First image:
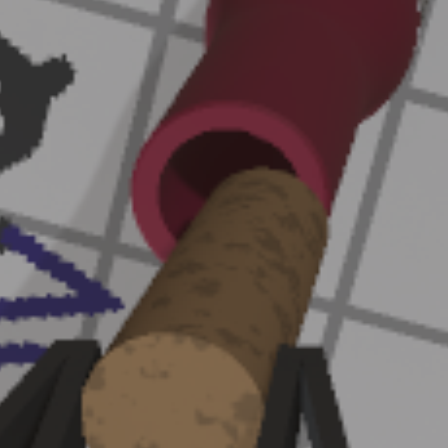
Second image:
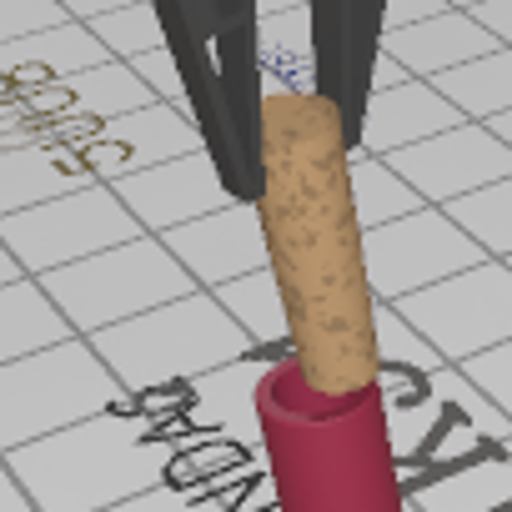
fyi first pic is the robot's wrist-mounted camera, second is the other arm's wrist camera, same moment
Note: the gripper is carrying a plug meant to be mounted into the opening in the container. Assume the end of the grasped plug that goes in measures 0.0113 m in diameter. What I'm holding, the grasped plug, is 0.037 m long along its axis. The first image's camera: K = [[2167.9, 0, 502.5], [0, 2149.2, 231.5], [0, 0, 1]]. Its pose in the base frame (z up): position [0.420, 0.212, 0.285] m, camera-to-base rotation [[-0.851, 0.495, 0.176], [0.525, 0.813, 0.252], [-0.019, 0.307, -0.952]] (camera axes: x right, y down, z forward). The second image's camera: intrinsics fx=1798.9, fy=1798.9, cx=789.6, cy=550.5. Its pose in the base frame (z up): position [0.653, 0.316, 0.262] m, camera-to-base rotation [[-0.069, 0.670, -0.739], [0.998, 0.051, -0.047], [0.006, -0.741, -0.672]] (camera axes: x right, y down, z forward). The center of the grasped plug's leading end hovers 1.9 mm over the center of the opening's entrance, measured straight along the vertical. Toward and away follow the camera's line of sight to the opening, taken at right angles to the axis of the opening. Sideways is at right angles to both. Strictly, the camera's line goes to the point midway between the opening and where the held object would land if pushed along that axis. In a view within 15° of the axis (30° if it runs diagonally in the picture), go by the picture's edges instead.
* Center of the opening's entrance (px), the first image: (229, 198)
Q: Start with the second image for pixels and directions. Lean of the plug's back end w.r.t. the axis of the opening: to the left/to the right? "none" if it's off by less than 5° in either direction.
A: none
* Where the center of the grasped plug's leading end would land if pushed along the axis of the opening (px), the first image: (268, 221)
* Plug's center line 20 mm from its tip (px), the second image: (313, 241)
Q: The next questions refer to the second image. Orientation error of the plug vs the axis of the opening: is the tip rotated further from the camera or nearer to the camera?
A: Further
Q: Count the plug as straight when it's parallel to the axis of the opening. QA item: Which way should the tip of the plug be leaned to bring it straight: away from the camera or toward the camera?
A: The tip should be leaned 2° toward the camera.
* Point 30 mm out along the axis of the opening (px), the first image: (168, 327)
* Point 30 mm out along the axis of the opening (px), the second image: (273, 185)
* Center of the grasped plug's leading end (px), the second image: (341, 368)
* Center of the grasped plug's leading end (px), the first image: (265, 228)
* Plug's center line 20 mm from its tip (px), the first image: (221, 320)
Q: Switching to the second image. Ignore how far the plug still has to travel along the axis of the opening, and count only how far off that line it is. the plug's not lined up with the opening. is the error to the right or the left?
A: to the right
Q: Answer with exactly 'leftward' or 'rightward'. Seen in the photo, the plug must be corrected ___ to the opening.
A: leftward
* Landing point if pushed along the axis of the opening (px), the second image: (343, 380)
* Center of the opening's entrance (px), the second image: (316, 386)
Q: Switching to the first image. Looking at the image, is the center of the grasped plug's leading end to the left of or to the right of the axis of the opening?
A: Right
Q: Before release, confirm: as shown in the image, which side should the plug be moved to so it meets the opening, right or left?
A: Left
